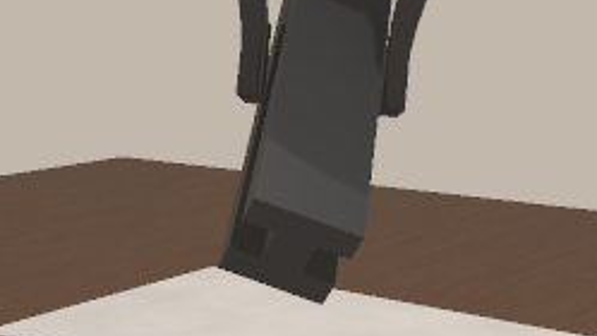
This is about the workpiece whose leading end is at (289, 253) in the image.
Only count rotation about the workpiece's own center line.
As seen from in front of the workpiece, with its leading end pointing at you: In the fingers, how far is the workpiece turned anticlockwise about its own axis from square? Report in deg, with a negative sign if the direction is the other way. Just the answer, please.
-19

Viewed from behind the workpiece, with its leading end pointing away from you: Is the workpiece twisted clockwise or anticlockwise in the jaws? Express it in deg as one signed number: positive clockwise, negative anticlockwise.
-19

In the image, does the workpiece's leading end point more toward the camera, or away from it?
toward

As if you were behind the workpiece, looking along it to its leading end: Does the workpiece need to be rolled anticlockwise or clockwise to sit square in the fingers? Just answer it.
clockwise
